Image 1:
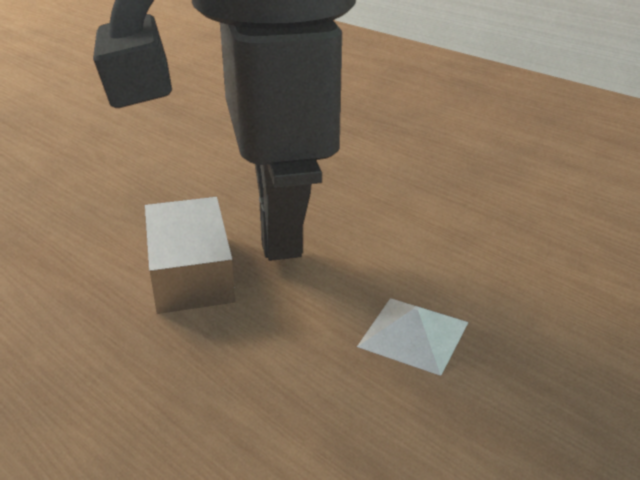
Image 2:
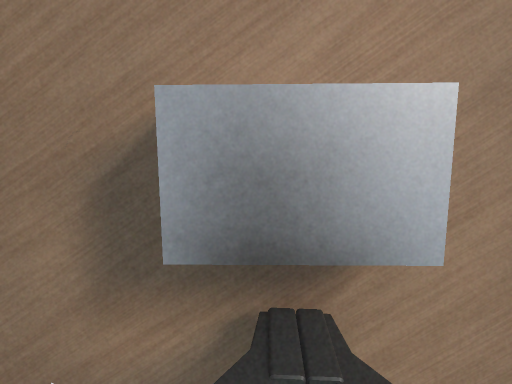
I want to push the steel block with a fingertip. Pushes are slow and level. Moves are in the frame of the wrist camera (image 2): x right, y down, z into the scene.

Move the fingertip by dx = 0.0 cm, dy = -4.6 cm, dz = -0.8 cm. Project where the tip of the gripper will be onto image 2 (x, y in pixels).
(295, 184)

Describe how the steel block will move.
It slides along with almost no turn.

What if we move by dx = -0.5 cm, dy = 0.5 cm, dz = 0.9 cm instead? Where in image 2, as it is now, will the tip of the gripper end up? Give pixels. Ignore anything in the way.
(274, 347)
